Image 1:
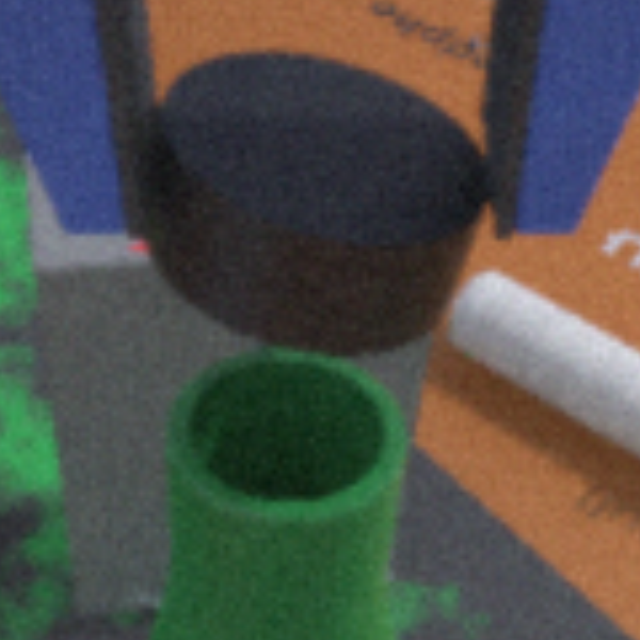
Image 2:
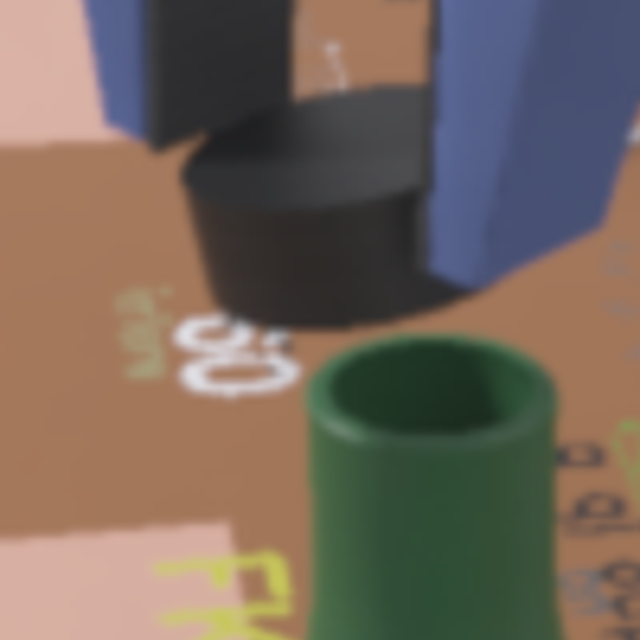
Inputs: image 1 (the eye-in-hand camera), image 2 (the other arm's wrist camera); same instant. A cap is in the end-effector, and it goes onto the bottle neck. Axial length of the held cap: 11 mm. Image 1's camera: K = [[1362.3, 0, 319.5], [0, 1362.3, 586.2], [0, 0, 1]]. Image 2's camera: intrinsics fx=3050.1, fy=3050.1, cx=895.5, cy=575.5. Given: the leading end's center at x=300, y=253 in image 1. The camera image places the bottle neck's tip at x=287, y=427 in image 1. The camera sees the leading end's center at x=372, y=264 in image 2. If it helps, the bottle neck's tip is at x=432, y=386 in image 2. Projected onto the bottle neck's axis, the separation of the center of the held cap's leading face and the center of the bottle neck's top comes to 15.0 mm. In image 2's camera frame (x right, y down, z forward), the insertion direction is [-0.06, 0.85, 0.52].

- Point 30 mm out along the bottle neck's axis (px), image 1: x=303, y=159
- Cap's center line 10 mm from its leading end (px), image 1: x=326, y=156
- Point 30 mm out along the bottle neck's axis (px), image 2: x=427, y=82
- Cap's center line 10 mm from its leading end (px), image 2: x=349, y=158
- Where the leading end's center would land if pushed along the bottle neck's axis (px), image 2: x=376, y=414
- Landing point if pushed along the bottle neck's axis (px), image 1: x=292, y=375
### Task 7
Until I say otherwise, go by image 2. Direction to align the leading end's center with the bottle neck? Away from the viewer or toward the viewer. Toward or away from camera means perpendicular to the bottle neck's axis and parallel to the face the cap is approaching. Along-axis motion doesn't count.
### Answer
Away
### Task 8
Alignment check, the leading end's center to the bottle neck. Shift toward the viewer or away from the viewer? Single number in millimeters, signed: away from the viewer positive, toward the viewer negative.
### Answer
5.2
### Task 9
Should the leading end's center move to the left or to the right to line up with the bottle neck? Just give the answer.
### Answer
Right
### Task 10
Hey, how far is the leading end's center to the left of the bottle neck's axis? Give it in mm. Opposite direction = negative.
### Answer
5.1
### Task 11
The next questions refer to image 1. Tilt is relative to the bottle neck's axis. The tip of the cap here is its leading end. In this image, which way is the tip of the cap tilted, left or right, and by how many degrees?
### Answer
Left, 9.7 degrees
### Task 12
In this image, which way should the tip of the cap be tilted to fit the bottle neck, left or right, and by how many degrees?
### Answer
Right, 9.7 degrees
